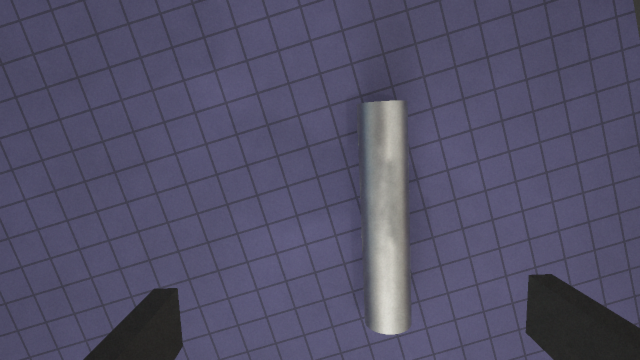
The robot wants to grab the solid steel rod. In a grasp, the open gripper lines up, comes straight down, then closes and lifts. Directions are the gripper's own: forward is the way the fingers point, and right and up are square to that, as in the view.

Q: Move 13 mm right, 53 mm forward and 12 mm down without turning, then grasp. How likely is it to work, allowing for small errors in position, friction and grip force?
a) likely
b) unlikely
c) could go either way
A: a

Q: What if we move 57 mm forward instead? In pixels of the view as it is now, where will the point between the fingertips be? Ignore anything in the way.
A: [340, 246]

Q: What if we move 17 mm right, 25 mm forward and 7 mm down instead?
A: [391, 291]
